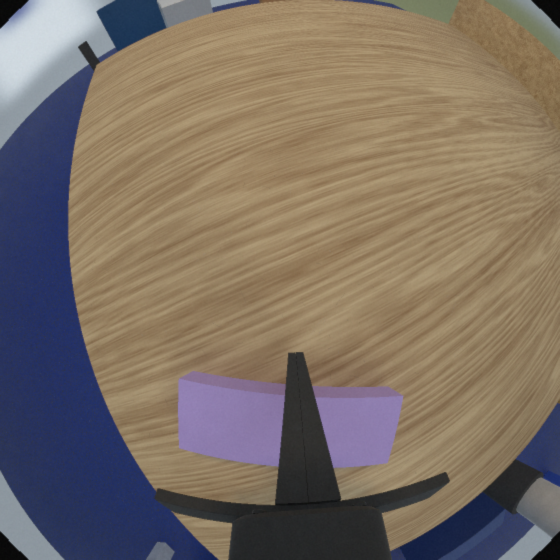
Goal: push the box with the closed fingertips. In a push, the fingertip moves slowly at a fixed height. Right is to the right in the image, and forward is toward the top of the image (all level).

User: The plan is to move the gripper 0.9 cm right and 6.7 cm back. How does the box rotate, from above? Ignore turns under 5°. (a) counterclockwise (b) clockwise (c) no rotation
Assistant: b

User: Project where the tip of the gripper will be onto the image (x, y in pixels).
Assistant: (305, 440)

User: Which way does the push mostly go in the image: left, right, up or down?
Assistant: down

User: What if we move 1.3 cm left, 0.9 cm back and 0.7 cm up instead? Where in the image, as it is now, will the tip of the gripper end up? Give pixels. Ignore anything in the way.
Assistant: (276, 373)

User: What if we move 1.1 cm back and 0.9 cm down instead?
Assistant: (294, 370)
